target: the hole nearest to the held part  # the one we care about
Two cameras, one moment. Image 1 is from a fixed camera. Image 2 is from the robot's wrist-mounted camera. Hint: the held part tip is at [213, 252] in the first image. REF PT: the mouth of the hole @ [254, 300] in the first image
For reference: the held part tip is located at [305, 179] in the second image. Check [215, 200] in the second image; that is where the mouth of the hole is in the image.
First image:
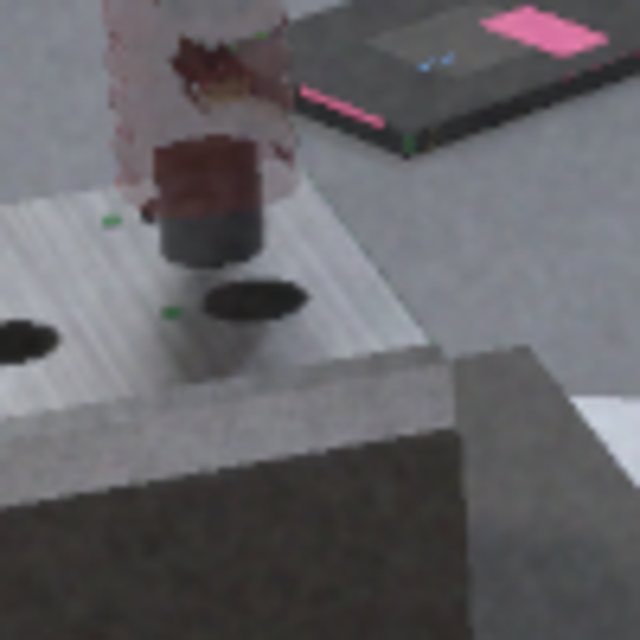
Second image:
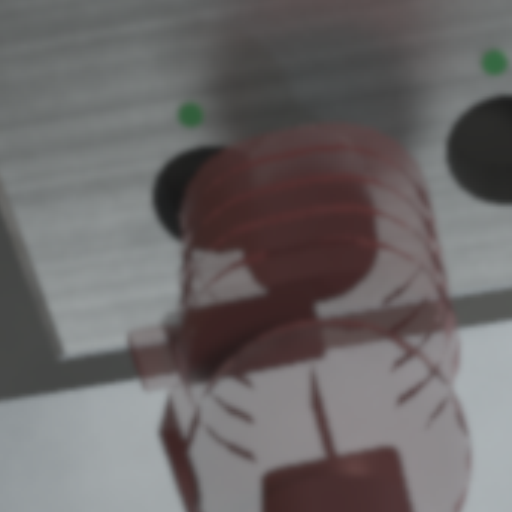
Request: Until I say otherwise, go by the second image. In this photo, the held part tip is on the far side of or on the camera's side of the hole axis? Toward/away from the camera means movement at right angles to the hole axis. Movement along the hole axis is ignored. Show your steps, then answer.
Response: The second image: tip at [305, 179], hole at [215, 200]
The first image: tip at [213, 252], hole at [254, 300]
Let g be the gap along the axis, d the offset away from the second image's camera, and s the offset to the right in the second image
s ≈ 6.6 mm
In the second image it looks -2.6 mm out along the axis: 0.54 g + 0.84 d - 0.04 s = -2.6
In the first image it looks 4.6 mm out along the axis: 0.92 g - 0.04 d + 0.39 s = 4.6
Solving: g = 2.0 mm, d = -4.1 mm
Answer: camera's side

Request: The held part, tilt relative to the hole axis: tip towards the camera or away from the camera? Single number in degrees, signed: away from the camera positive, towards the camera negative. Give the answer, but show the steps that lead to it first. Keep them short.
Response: Tip at [305, 179]
30 mm back along its center line: [327, 438]
If it were straight, that would be at [287, 440]
The difference has a component of 4.7 px towards the camera
At about 12.97 px/mm, that's 4.7 / 12.97 = 0.4 mm
Its back end leans asin(0.4 / 30) = 1° that way, so its tip points away from the camera
Answer: 1

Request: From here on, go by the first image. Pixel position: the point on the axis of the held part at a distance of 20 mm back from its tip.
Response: [196, 34]

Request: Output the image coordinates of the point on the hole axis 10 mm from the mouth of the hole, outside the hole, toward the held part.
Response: [246, 195]

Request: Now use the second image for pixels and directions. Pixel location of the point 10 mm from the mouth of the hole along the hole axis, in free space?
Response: [204, 274]

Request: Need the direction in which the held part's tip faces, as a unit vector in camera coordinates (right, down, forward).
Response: [-0.09, -0.52, 0.85]

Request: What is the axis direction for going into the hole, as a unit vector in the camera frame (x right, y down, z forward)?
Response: [-0.01, -0.52, 0.85]

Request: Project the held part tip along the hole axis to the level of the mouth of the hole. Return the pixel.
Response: [306, 165]

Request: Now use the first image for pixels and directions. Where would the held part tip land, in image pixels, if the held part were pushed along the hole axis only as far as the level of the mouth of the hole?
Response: [215, 273]
